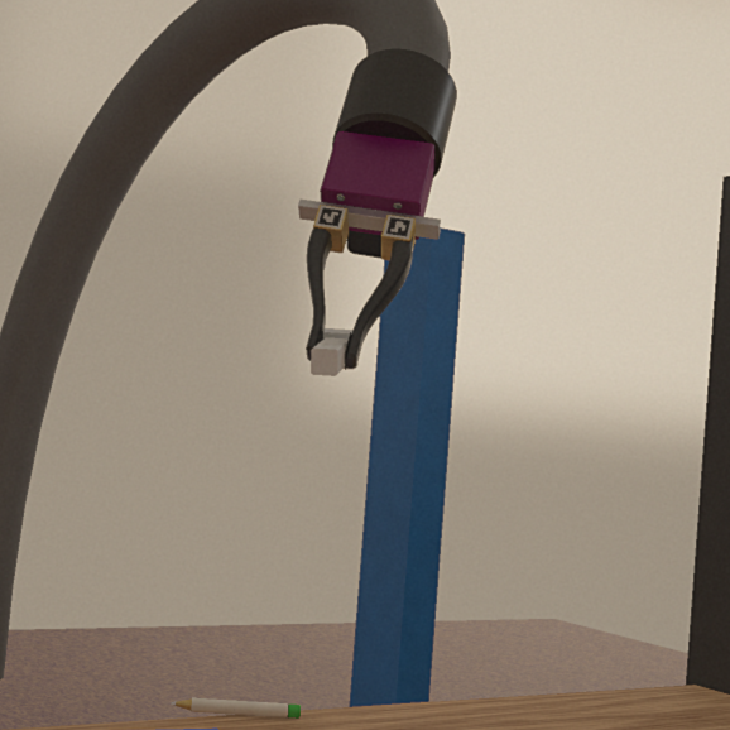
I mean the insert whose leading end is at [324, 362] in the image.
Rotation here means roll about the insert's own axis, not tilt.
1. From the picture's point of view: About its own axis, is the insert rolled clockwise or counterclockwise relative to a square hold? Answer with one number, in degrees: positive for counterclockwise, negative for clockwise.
+6

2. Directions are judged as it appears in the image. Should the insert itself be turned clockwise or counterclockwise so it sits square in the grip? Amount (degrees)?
Clockwise, 6°
